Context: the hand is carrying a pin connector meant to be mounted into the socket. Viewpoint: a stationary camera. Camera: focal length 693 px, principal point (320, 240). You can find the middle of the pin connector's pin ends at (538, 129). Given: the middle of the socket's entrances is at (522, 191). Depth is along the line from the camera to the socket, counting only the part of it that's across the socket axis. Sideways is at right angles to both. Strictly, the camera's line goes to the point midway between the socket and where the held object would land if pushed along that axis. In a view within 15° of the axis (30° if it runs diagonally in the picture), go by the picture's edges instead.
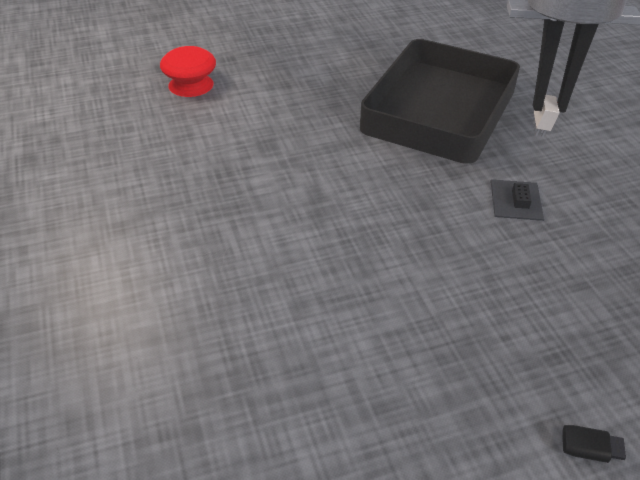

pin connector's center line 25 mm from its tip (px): (550, 104)
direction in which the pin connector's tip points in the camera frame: [-0.14, 0.67, 0.73]
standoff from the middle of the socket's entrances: 65.9 mm
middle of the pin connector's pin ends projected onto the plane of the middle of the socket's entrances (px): (520, 193)
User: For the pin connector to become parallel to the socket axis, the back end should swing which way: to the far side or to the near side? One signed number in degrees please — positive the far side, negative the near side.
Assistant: +0.2
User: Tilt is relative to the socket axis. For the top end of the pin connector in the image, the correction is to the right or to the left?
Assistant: left
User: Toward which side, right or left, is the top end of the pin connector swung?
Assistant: right
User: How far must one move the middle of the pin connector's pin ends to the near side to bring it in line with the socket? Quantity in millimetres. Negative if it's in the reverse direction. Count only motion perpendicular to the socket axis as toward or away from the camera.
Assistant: -2.8
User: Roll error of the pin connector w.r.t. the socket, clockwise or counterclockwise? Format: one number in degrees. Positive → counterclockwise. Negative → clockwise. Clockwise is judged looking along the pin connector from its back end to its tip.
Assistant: 0.0
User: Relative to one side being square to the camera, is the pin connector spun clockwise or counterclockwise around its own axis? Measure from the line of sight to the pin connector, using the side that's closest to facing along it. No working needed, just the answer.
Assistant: counterclockwise
